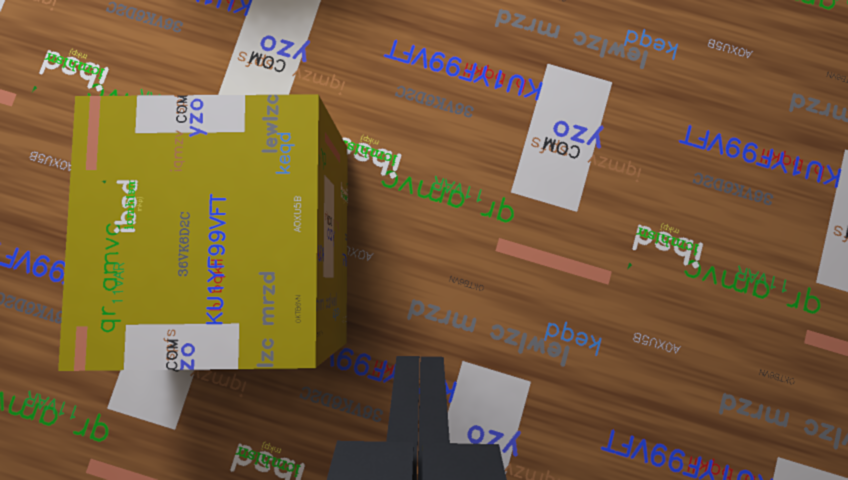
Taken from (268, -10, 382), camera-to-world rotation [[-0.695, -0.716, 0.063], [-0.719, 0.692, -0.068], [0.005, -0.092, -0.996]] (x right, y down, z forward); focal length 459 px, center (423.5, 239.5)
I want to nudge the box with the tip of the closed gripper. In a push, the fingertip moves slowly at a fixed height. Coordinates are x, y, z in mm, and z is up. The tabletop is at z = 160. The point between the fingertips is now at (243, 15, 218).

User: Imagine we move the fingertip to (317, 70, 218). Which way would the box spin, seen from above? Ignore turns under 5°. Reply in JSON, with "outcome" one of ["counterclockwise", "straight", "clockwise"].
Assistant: {"outcome": "clockwise"}

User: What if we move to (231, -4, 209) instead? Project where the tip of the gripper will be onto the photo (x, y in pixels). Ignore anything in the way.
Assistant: (477, 365)

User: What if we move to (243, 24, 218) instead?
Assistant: (400, 403)

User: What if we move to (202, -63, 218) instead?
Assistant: (658, 313)

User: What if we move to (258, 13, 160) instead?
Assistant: (400, 330)

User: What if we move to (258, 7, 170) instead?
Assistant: (409, 325)

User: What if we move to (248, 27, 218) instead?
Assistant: (383, 399)
